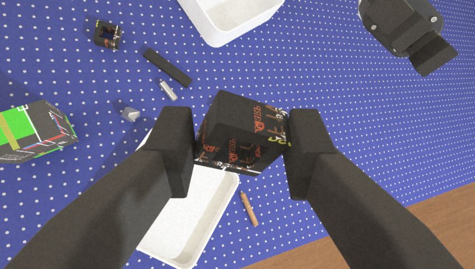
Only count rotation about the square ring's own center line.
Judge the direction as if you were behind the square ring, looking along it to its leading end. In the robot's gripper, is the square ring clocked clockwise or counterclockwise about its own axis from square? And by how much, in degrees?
clockwise, 24°
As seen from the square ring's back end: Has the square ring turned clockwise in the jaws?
yes
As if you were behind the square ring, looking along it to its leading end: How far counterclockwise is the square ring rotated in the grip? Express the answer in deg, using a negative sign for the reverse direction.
-24
